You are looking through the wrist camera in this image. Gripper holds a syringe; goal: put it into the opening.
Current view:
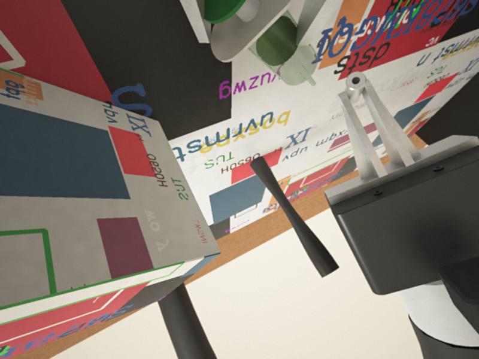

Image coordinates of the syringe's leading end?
(313, 84)

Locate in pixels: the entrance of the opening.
(355, 80)

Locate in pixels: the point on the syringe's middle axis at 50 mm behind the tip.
(275, 39)

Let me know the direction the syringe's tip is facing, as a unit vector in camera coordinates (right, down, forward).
[0.60, 0.08, 0.79]

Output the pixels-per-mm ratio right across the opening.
1.8

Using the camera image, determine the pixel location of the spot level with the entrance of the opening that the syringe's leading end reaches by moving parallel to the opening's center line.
(314, 86)

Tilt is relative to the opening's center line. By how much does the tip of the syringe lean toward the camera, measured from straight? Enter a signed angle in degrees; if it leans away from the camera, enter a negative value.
2°

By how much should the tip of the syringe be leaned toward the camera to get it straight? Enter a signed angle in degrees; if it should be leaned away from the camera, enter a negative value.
-2°

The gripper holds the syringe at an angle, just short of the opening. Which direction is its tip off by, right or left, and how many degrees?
Right, 17 degrees

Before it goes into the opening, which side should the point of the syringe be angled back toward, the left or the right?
It should be angled back toward the left.

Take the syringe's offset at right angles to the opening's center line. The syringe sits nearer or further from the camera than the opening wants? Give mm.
Nearer, 2.3 mm.
